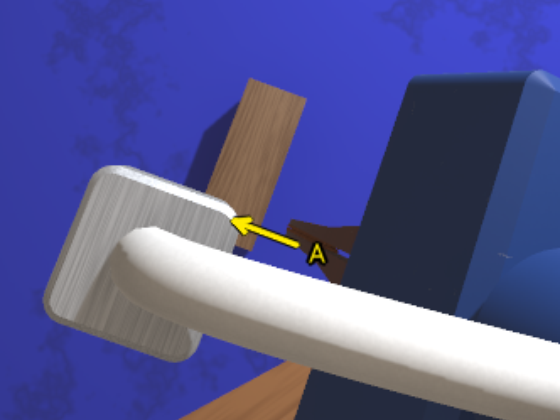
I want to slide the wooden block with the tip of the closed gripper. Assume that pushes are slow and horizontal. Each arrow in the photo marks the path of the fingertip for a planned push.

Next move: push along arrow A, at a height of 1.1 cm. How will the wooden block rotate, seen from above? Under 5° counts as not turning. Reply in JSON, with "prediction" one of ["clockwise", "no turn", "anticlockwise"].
{"prediction": "clockwise"}
